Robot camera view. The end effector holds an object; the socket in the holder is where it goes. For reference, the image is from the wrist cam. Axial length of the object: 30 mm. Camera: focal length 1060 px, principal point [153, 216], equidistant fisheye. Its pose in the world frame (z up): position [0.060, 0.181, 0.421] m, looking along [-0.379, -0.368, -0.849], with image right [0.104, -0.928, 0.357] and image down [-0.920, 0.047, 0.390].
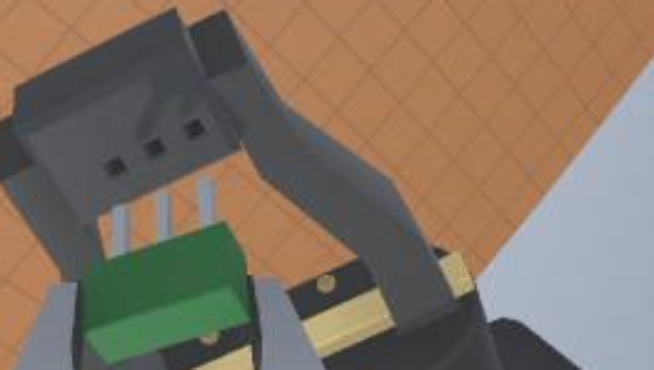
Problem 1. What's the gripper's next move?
Swing the object's tail end 6.3° right and 9.6° toward the camera, pivoting on its tip. Shift the object 3.1 mm toward the camera. Then slide it straight in.
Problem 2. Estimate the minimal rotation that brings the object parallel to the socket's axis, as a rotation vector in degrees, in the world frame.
[3, 11, -2]
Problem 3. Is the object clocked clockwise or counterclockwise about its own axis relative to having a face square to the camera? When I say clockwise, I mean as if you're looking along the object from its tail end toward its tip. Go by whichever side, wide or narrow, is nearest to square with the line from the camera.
Counterclockwise
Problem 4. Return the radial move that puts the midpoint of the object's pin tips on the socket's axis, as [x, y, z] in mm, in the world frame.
[3.0, 0.9, 0.3]
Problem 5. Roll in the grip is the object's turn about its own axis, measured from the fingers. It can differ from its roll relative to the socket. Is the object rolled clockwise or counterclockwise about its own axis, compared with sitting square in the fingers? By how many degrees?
Counterclockwise, 23.1°
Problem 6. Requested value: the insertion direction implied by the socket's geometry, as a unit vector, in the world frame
[0.18, -0.25, -0.95]
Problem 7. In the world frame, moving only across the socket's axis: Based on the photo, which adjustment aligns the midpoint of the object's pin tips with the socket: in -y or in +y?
+y
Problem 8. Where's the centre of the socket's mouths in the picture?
[154, 149]
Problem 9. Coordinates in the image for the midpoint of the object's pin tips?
[163, 195]
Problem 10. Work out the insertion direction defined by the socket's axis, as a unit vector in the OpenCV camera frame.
[-0.09, -0.55, 0.83]
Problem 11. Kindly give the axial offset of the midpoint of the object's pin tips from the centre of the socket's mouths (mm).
11.2 mm
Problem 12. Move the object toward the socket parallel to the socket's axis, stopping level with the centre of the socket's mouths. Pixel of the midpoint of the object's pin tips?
[157, 163]
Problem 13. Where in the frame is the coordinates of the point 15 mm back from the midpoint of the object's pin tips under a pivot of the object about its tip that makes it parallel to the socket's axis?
[172, 245]
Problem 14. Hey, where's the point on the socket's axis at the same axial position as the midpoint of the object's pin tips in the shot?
[160, 180]
